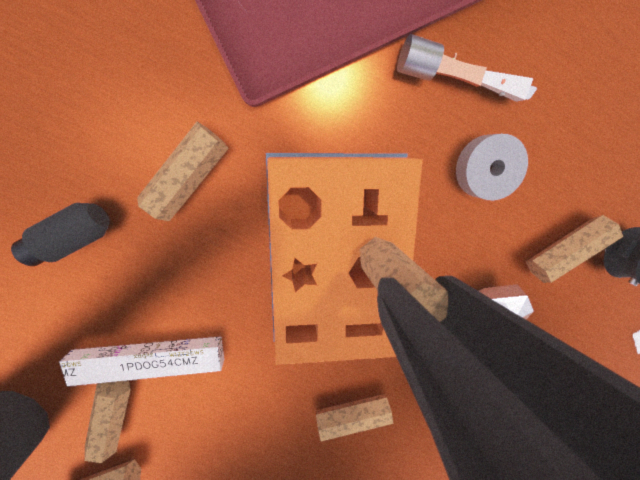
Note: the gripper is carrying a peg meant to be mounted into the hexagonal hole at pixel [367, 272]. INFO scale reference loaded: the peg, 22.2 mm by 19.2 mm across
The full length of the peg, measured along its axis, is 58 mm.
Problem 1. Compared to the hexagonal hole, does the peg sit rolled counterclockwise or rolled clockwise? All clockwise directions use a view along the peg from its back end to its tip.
Clockwise
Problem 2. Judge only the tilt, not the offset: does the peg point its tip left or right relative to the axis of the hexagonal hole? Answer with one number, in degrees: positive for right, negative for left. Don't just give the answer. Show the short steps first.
Tip at (376, 255)
30 mm back along its center line: (397, 277)
If it were straight, that would be at (395, 275)
The difference has a component of 2.3 px right
At about 2.06 px/mm, that's 2.3 / 2.06 = 1.1 mm
Its back end leans asin(1.1 / 30) = 2° that way, so its tip points left
Final answer: -2
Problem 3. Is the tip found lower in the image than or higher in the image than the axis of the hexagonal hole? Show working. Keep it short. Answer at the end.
Tip at (376, 255), hexagonal hole at (367, 272)
Gap along the axis ≈ 8.4 mm
Pushed straight in, it lands at (372, 250)
Its miss has a component of 22.1 px toward the top of the picture
Scale that way ≈ 1.59 px/mm
Offset = 22.1 / 1.59 = 13.9 mm
Final answer: Higher
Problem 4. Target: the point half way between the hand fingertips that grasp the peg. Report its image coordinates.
(409, 291)
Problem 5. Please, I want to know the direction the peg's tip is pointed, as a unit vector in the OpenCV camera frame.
[-0.15, -0.31, 0.94]
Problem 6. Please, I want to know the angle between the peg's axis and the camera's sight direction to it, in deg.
28 deg
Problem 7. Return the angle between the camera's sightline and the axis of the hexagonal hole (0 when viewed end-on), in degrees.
27 deg
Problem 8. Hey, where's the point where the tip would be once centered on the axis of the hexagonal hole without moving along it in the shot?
(371, 278)
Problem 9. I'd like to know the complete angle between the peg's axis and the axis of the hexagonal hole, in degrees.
3 deg
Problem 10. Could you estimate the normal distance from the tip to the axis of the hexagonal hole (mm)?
14.2 mm
